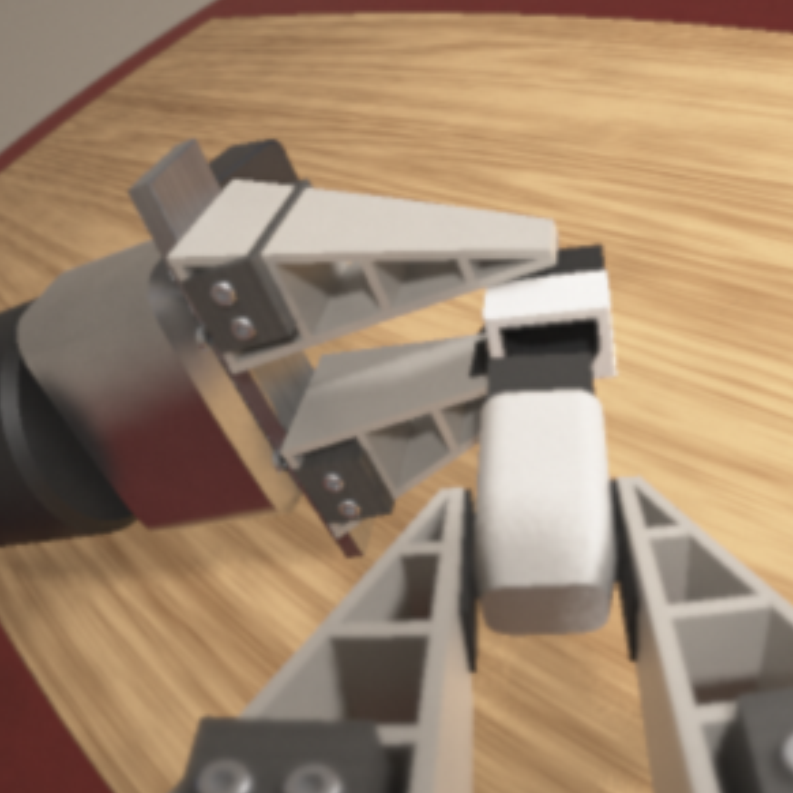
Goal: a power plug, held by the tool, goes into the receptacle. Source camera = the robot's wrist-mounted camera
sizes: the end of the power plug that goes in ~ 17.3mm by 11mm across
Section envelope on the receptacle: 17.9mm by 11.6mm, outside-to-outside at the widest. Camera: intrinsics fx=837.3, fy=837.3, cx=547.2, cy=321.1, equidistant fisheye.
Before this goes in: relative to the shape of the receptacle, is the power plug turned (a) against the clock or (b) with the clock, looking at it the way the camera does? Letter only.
b
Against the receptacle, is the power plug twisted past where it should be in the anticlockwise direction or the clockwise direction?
clockwise
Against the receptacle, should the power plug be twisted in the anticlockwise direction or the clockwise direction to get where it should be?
anticlockwise
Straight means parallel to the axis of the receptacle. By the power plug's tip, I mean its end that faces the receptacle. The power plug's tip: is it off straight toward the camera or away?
Toward, by 4°.
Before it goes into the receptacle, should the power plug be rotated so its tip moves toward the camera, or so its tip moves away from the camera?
It should be rotated so its tip moves away from the camera.
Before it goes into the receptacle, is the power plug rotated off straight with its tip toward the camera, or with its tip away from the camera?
It's rotated with its tip toward the camera.
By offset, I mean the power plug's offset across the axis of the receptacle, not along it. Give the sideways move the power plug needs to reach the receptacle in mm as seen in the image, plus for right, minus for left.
+1.8 mm
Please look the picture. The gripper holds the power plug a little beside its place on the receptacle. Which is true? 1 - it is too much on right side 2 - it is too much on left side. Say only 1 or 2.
2
